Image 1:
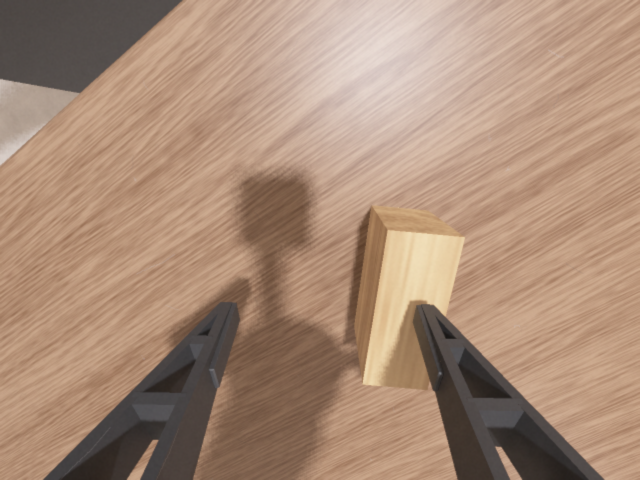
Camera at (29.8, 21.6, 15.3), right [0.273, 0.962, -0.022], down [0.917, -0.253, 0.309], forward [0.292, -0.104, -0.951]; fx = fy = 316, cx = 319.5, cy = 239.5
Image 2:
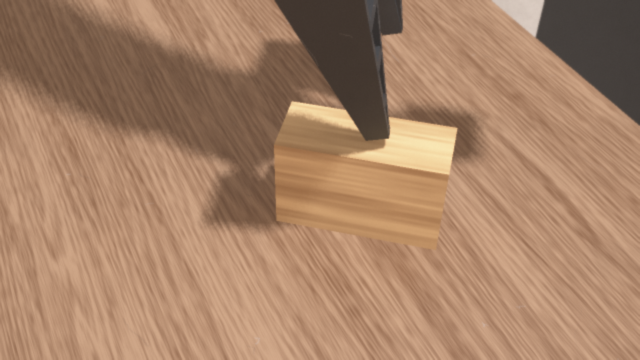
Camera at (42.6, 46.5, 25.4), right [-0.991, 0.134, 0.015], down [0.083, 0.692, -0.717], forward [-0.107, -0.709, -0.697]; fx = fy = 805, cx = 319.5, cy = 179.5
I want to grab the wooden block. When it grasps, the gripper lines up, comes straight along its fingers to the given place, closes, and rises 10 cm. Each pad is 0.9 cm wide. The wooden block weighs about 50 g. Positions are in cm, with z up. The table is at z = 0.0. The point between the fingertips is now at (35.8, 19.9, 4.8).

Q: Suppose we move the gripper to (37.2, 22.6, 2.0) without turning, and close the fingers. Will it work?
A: Yes.

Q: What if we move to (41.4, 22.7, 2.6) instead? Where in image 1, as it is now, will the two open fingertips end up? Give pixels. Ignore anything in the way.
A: (343, 373) and (481, 375)

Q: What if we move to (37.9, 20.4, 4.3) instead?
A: (270, 344) and (433, 346)

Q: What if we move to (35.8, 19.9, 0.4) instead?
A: (261, 266) and (391, 267)

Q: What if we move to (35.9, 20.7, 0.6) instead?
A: (276, 265) and (407, 266)

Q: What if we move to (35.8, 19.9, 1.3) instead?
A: (257, 271) and (394, 273)

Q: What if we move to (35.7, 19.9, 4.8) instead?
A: (237, 308) and (413, 310)

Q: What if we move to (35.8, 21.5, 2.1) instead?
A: (287, 271) and (433, 273)
